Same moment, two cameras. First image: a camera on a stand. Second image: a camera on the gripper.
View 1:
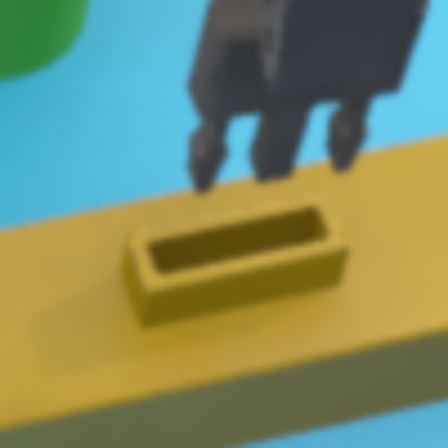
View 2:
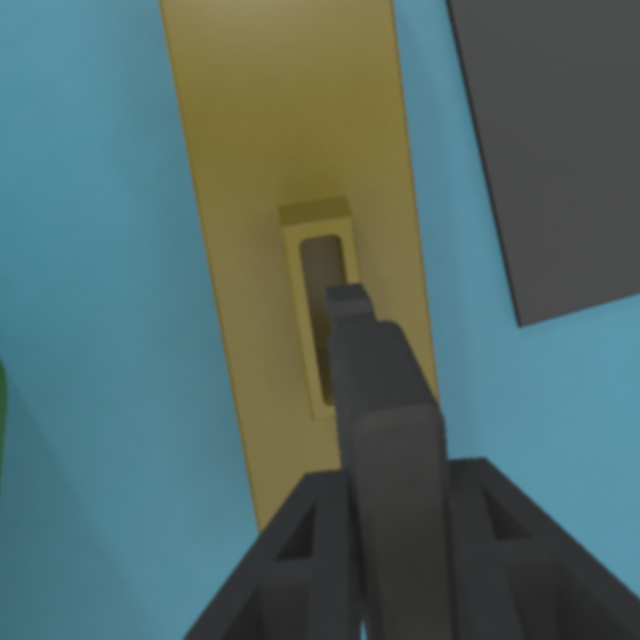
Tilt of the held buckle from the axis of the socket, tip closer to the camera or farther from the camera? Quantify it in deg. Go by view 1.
0.2° farther

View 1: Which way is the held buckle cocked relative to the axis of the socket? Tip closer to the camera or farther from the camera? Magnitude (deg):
0.2° farther

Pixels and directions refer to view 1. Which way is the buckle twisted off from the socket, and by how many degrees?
Clockwise, 2.7°

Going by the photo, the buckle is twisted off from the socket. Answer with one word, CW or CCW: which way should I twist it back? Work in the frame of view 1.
CCW

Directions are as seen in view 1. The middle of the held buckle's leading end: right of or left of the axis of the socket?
right

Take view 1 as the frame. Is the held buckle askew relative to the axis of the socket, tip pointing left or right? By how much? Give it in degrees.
2.6° left

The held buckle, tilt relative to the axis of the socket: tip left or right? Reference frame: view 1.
left
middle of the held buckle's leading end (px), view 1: [268, 169]
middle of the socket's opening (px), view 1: [238, 240]
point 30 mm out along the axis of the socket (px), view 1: [262, 124]
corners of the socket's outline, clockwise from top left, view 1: [143, 242], [318, 204], [332, 239], [156, 277]
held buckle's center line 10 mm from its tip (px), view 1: [280, 130]
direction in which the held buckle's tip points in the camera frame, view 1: [-0.05, 0.57, 0.82]
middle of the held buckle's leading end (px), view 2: [351, 370]
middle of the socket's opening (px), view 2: [332, 322]
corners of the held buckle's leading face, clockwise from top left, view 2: [323, 286], [362, 281], [377, 449], [340, 454]
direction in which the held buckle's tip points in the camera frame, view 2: [-0.16, -0.24, 0.96]
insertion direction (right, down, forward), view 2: [-0.14, -0.28, 0.95]
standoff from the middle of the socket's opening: 19.6 mm
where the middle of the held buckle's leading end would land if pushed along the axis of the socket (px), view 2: [336, 309]
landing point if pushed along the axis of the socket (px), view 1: [252, 243]

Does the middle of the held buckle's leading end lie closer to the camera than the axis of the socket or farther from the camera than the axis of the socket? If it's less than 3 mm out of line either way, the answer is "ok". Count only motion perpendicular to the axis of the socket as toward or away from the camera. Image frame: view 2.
ok

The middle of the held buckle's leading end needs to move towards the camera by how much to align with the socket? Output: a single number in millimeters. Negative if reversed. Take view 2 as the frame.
-1.8
